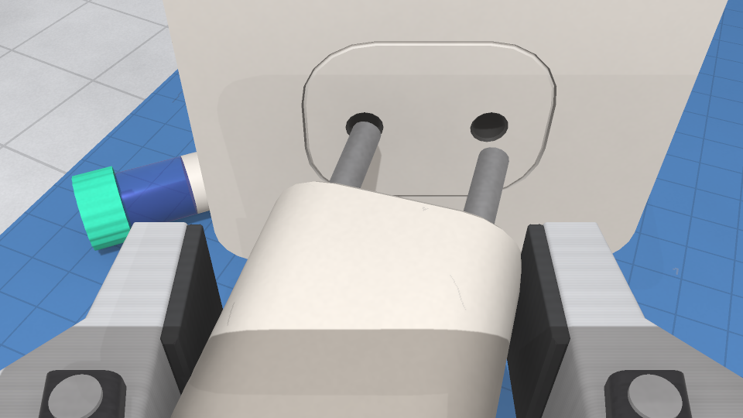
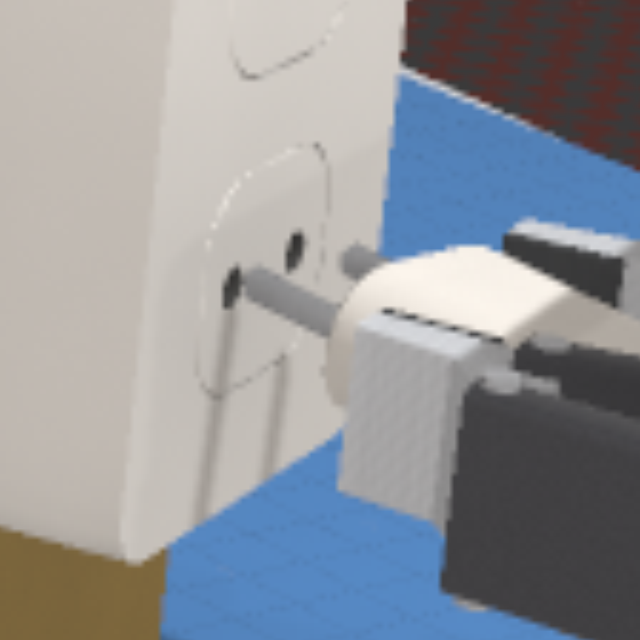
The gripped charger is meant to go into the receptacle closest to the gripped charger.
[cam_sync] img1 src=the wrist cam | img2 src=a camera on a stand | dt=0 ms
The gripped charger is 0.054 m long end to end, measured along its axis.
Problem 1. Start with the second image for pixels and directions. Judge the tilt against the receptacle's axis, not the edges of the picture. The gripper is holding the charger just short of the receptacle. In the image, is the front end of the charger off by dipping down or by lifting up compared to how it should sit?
up
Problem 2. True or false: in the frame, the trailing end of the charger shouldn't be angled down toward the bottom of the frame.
True
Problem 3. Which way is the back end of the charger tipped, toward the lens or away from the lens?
Toward the lens
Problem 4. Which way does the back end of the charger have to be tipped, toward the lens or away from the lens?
Away from the lens
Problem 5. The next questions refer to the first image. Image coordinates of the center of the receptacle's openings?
[426, 127]
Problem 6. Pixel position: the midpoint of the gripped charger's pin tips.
[430, 142]
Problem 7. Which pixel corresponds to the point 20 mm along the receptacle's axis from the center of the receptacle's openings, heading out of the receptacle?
[435, 223]
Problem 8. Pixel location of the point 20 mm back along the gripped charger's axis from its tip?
[394, 249]
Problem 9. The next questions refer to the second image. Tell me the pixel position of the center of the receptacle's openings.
[264, 269]
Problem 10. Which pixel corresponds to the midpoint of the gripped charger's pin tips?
[300, 269]
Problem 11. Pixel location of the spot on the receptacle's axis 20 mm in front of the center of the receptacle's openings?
[405, 304]
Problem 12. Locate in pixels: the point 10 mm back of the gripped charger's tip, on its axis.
[357, 298]
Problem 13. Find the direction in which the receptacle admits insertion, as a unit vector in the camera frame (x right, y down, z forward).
[-0.89, -0.20, 0.42]
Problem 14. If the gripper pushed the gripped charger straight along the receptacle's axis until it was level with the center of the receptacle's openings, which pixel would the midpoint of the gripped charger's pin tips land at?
[265, 260]
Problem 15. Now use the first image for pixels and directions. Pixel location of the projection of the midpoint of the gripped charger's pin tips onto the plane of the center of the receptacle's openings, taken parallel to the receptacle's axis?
[427, 121]
